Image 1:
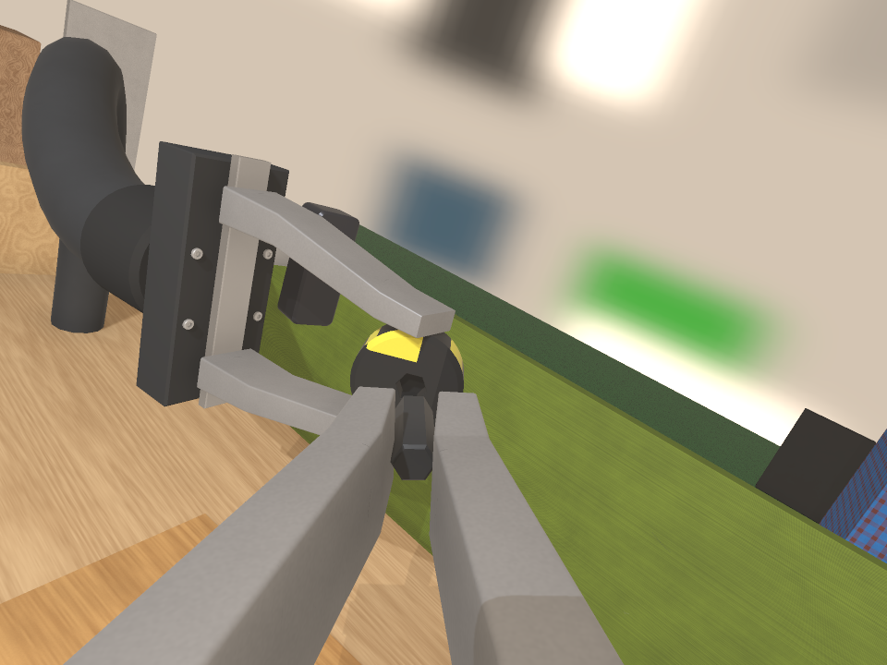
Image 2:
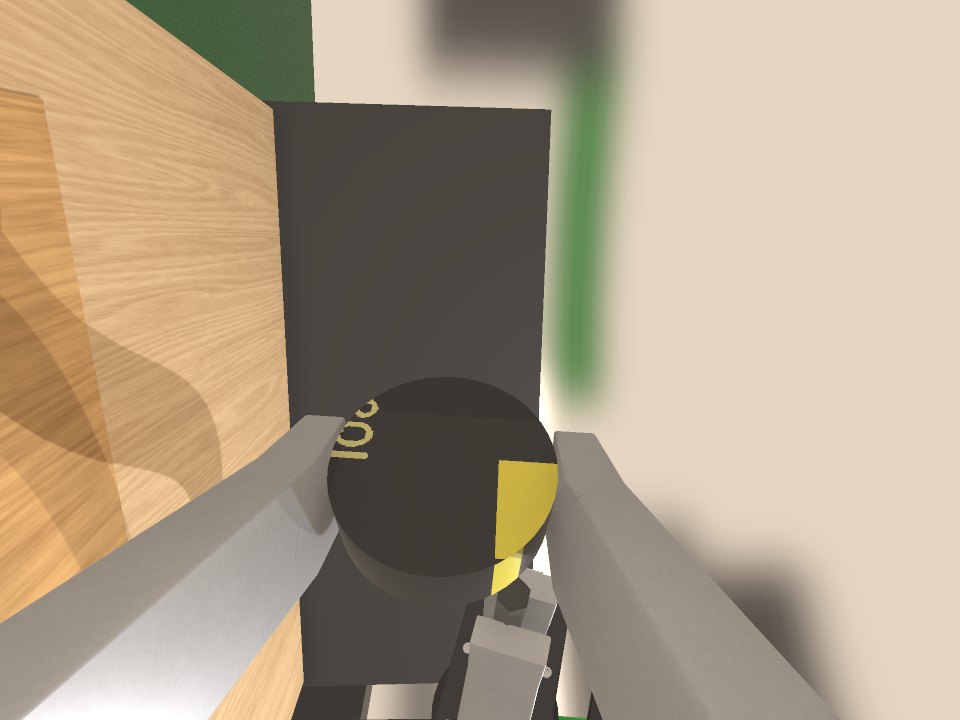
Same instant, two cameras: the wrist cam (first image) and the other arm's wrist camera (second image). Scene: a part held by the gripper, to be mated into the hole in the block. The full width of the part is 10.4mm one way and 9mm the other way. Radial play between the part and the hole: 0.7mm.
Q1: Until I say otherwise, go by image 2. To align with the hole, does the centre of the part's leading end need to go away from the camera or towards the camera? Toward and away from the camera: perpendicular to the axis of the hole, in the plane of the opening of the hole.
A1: Towards
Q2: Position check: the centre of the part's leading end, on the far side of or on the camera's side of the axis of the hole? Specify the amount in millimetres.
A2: 2.1 mm to the far side
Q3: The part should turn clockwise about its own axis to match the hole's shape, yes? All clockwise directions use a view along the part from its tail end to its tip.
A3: Yes
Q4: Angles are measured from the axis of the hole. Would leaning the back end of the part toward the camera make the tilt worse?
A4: No
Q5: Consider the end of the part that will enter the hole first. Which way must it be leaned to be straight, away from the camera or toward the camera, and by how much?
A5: Away from the camera, 6°
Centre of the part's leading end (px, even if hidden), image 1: (413, 410)
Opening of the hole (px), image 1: (411, 387)
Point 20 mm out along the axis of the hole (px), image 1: (405, 410)
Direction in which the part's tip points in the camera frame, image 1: [-0.06, -0.31, 0.95]
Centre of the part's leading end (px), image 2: (513, 593)
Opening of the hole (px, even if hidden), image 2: (446, 495)
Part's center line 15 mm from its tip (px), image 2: (510, 606)
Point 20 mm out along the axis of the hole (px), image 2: (447, 537)
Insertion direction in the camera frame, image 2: [0.03, -0.68, -0.74]
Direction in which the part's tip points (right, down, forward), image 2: [0.02, -0.60, -0.80]
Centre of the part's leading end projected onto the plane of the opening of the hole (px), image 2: (532, 494)
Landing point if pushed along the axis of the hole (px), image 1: (427, 343)
